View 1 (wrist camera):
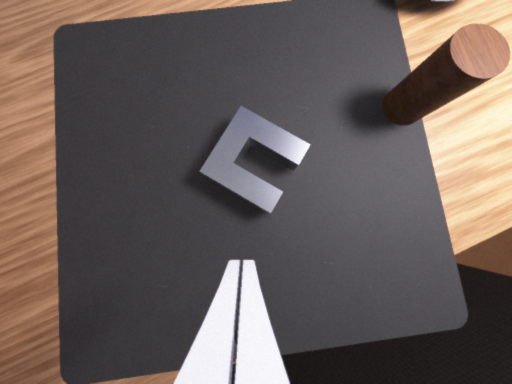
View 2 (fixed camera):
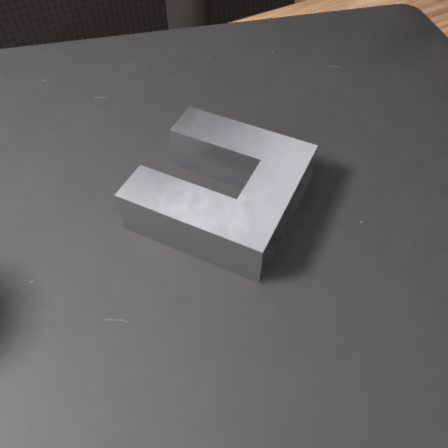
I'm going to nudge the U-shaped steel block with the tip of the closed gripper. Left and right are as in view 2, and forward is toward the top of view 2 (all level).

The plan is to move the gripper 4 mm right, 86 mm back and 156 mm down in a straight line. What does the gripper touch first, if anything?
The U-shaped steel block
